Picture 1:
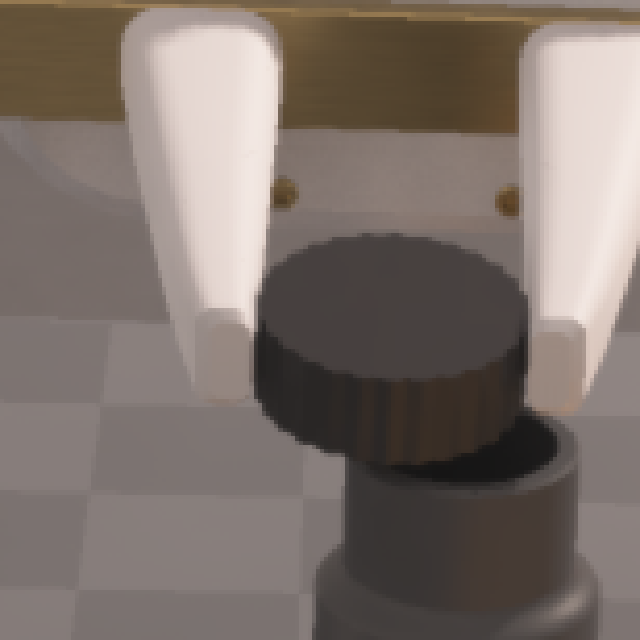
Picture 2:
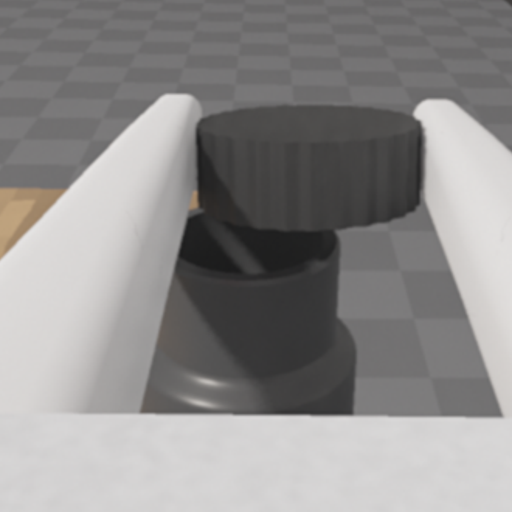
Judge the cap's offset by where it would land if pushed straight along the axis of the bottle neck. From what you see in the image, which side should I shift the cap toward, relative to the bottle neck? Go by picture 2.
The left

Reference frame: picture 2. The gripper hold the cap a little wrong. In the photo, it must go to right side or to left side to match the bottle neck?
Left side

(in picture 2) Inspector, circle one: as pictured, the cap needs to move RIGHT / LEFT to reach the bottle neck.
Left

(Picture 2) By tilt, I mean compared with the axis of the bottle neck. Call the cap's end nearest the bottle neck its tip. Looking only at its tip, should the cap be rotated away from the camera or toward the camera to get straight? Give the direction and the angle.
Away from the camera, 9.0°

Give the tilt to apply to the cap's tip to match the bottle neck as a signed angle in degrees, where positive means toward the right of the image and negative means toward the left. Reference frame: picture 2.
-1.8°

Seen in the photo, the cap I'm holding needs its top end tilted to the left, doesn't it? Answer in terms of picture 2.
No

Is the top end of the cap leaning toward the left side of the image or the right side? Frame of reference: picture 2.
Left side
